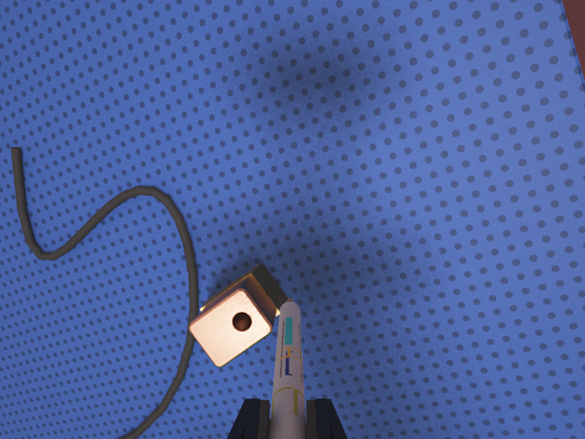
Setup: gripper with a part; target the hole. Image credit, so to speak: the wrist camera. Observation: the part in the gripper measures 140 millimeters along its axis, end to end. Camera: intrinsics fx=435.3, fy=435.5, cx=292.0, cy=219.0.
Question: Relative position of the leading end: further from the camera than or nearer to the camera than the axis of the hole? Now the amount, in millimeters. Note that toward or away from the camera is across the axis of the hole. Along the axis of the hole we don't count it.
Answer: Nearer, 20.4 mm

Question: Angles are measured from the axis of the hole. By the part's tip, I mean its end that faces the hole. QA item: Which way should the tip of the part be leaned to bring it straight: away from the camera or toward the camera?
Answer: The tip should be leaned 3° away from the camera.

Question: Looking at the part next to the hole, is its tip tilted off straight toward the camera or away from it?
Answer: Its tip is tilted off toward the camera.

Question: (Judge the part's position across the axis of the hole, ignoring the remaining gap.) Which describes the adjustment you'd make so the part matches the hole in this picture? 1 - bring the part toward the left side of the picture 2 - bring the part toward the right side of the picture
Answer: 1

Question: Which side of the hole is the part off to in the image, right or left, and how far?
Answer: Right, 19.5 mm
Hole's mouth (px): (241, 321)
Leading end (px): (290, 297)
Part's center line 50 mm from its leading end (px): (289, 335)
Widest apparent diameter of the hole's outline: 19 px
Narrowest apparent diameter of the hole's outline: 19 px
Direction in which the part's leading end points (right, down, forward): [0.00, -0.13, 0.99]
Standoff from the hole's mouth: 0.2 mm
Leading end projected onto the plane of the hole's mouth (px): (290, 297)
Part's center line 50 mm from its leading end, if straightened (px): (285, 327)
